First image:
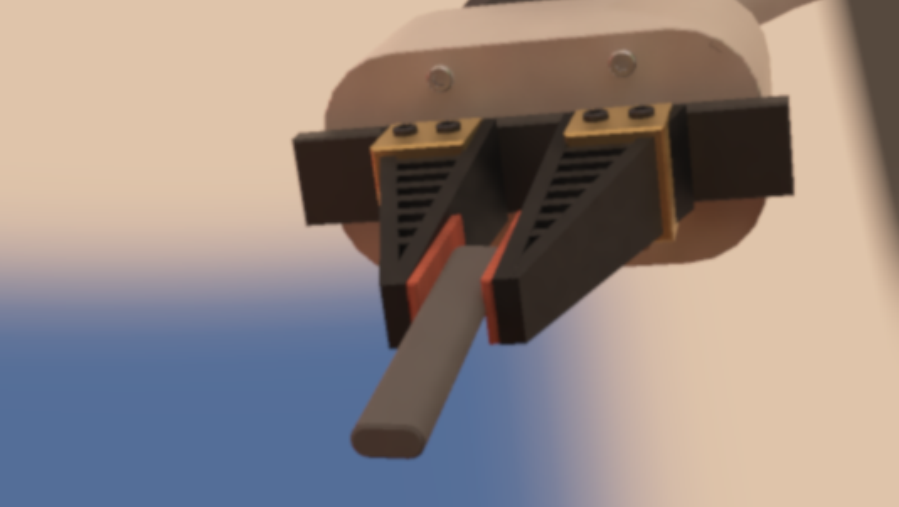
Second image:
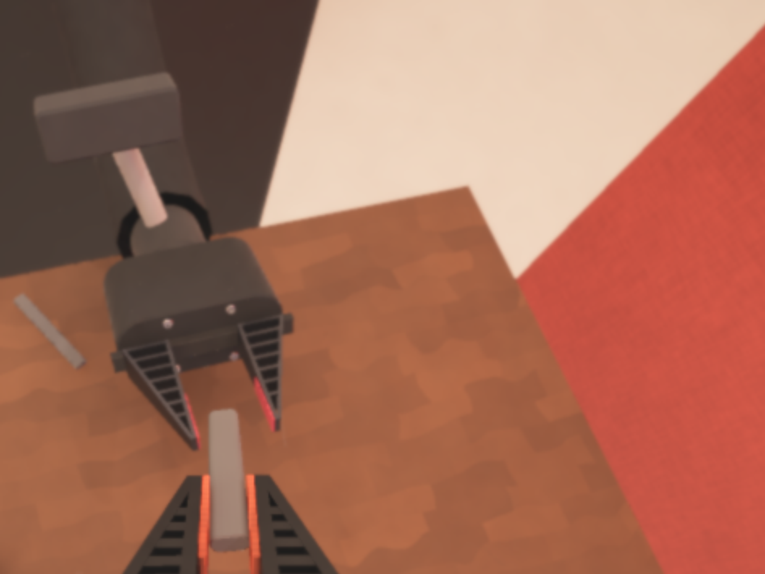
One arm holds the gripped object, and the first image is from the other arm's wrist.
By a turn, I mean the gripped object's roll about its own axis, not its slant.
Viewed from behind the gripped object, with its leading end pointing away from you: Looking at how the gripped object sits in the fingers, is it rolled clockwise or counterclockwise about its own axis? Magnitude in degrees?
5° counterclockwise
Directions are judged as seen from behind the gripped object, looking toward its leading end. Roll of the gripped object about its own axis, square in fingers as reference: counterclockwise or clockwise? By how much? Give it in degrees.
5° counterclockwise
